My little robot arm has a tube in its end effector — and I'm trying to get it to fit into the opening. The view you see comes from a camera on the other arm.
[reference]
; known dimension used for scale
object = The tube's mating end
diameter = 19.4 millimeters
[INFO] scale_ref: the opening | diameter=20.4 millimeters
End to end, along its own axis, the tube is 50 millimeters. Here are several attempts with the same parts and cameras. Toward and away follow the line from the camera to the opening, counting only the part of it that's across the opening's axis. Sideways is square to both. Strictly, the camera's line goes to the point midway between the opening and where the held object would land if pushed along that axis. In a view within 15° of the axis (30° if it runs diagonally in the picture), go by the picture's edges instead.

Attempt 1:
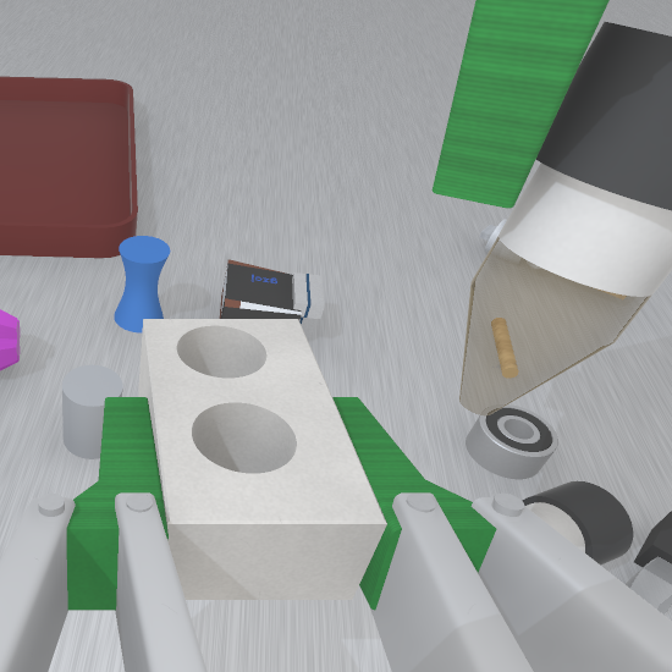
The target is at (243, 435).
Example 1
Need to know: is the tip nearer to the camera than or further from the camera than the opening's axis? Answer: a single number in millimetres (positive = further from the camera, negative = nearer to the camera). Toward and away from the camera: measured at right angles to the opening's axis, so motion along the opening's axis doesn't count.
-1.5
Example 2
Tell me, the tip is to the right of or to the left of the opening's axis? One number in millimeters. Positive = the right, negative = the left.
34.1
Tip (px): (475, 406)
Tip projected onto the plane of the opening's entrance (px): (426, 501)
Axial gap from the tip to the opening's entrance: 22.4 mm

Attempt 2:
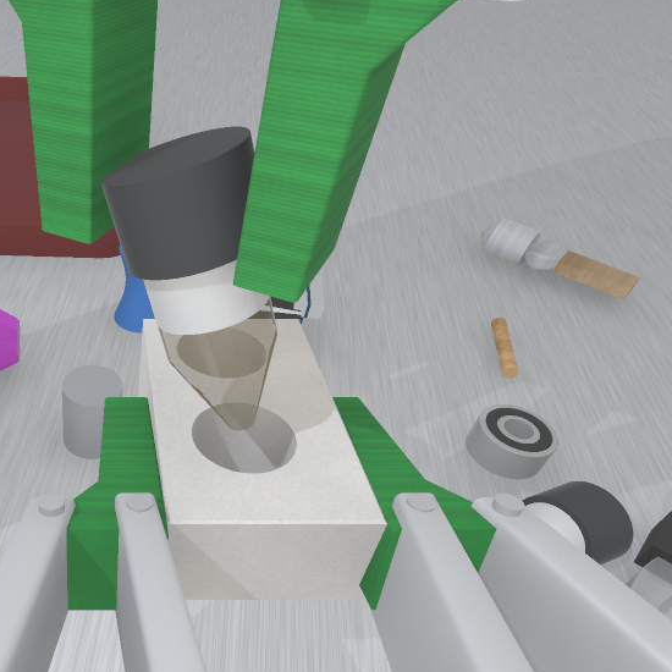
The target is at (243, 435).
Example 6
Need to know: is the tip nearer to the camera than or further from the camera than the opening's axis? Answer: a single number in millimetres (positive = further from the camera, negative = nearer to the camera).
-3.1
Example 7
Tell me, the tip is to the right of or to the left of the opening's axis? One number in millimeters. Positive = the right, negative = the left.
-0.9
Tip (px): (241, 422)
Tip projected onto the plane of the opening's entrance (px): (236, 445)
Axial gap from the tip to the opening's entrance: 5.9 mm

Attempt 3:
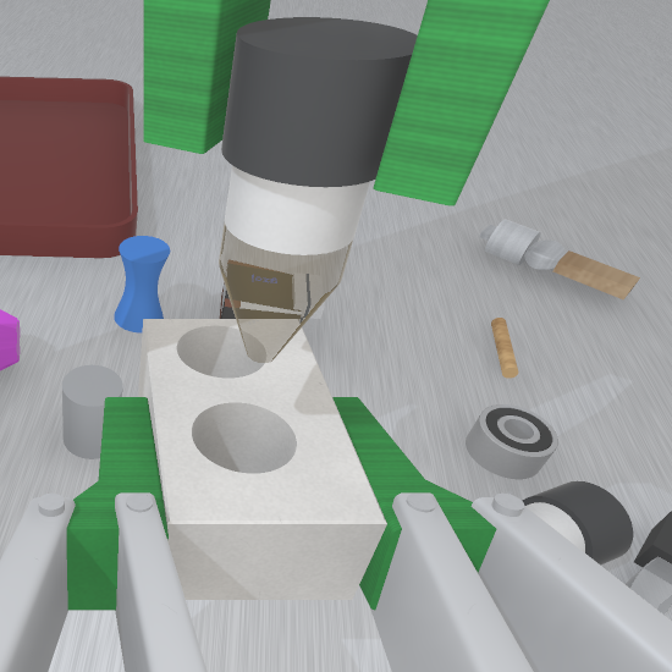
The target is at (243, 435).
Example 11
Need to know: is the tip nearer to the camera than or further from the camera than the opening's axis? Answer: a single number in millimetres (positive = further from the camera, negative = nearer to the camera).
0.0
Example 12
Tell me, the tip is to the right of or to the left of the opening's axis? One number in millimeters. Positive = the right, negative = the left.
0.0
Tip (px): (260, 354)
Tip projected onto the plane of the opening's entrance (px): (243, 435)
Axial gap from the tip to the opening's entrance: 19.7 mm

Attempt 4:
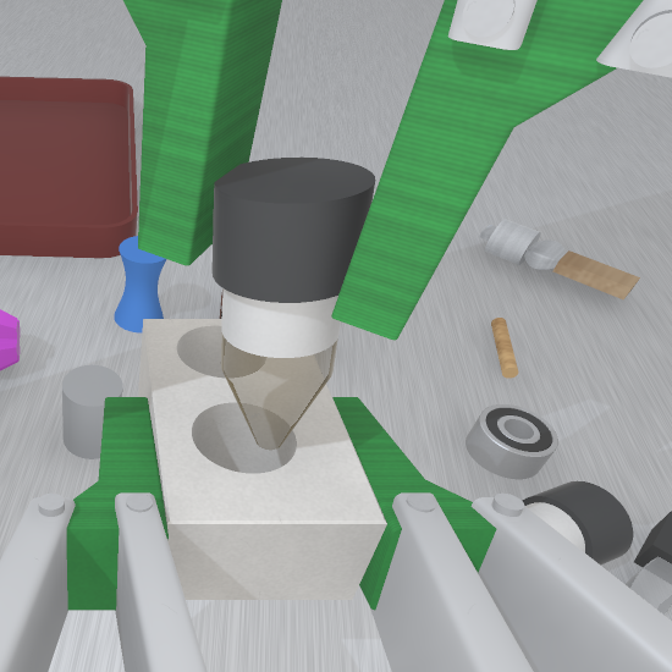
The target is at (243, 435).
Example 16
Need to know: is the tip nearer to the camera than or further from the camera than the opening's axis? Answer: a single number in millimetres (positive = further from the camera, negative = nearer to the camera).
-0.7
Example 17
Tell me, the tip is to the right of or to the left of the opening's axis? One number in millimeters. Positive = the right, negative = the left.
5.0
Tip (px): (269, 442)
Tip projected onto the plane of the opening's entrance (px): (268, 444)
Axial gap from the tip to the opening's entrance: 0.5 mm

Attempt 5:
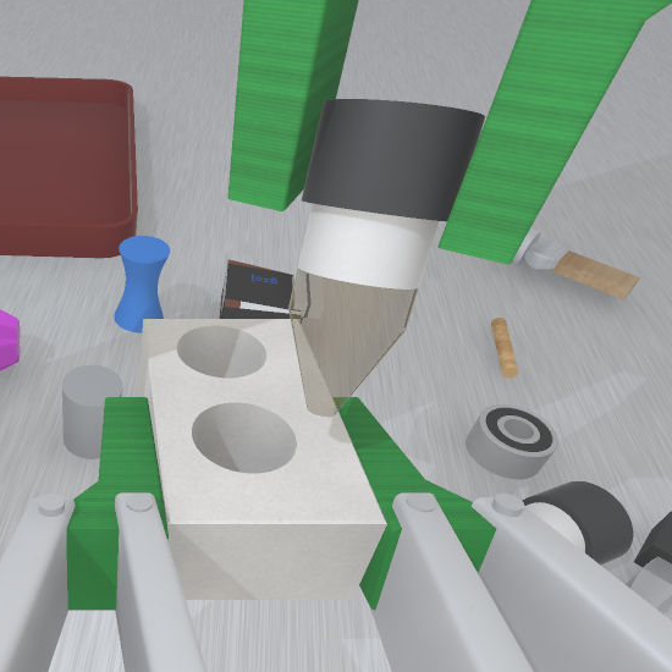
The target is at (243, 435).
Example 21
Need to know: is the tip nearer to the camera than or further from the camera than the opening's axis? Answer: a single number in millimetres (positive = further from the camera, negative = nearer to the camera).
-0.1
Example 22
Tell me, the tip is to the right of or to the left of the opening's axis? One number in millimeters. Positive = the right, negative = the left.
12.5
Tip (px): (320, 411)
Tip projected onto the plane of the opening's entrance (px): (308, 452)
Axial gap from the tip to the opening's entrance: 10.3 mm

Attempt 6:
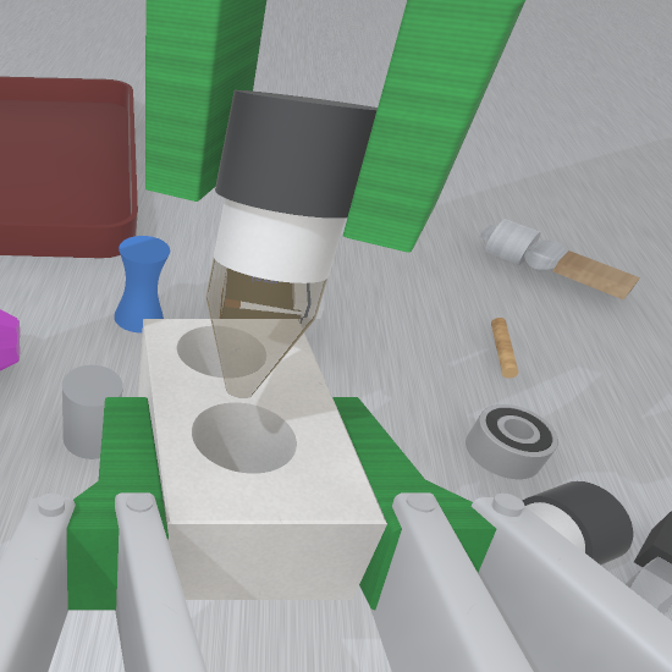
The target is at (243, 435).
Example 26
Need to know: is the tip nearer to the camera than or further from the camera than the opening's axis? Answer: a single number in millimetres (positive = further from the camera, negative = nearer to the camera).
0.6
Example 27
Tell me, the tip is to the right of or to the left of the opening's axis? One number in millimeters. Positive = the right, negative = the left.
-2.5
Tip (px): (238, 392)
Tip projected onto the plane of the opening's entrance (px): (231, 431)
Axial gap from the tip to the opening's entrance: 10.0 mm

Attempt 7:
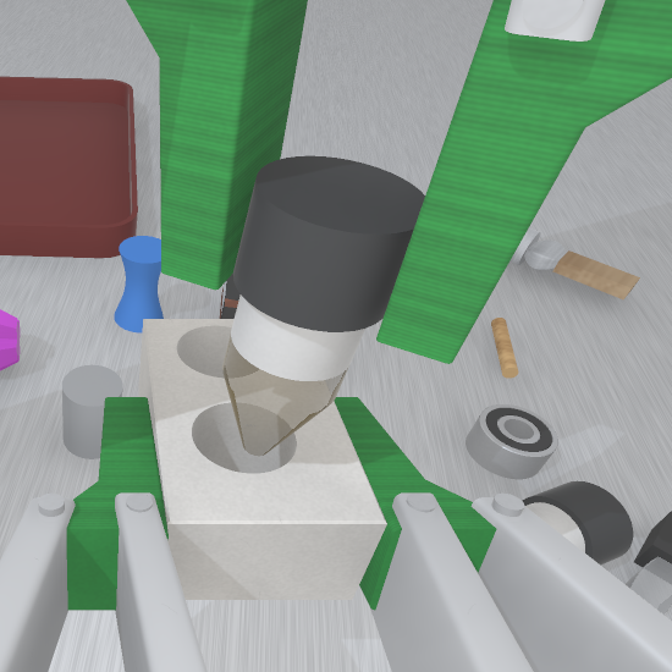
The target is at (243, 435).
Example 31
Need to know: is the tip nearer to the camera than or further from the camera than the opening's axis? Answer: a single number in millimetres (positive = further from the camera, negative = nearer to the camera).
-5.4
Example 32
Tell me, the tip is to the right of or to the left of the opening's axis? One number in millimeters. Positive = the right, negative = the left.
2.6
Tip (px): (255, 446)
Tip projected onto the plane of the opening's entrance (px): (253, 457)
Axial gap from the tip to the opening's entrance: 2.8 mm

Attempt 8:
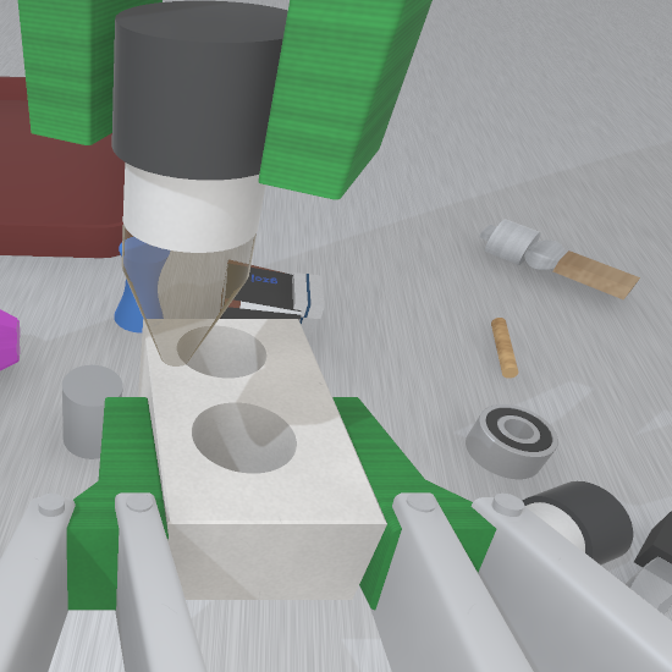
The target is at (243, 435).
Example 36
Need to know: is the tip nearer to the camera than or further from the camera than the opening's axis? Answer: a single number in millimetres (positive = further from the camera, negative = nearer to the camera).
-8.3
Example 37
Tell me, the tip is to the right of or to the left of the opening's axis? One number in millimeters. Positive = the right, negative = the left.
-14.4
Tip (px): (175, 357)
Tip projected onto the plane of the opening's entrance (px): (164, 452)
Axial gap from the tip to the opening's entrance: 22.5 mm
